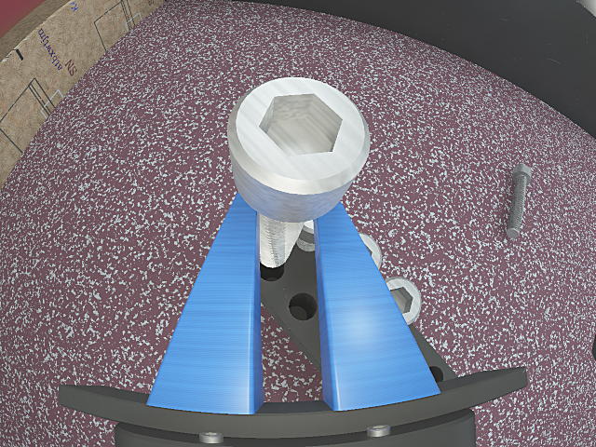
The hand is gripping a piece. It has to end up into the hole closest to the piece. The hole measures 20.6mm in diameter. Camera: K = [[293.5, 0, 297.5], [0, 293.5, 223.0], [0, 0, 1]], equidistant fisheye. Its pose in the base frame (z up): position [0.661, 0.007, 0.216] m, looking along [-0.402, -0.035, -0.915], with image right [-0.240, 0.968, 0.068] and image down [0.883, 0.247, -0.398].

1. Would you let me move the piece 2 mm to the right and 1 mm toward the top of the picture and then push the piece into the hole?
Not yet. That move goes the wrong way. Tilt the piece's upper end 4° to the left and 6° toward the top of the picture, pivoting on its tip. Move the piece 2 mm to the left and 1 mm toward the top of the picture. Then guide it straight in.
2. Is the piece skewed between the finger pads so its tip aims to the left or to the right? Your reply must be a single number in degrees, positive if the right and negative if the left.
-6
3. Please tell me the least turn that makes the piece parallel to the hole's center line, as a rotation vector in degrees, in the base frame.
[5, -5, 0]
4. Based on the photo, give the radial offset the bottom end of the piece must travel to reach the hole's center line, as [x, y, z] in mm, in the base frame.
[-0.4, -1.9, 0.0]
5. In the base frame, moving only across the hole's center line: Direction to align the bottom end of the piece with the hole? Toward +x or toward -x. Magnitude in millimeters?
0 mm
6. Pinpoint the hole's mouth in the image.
(270,268)
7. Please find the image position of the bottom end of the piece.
(272,252)
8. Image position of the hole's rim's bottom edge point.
(270,281)
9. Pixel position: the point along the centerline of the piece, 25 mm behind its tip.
(274,242)
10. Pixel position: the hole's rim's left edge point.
(257,267)
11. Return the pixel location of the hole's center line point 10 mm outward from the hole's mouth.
(270,264)
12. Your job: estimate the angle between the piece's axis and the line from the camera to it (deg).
12
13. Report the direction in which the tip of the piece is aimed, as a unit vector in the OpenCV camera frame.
[-0.13, 0.30, 0.94]
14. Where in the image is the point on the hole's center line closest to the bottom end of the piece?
(269,251)
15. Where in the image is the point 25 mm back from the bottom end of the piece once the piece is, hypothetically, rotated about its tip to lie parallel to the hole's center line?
(271,238)
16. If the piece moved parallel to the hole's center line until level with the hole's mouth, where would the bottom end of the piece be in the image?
(273,269)
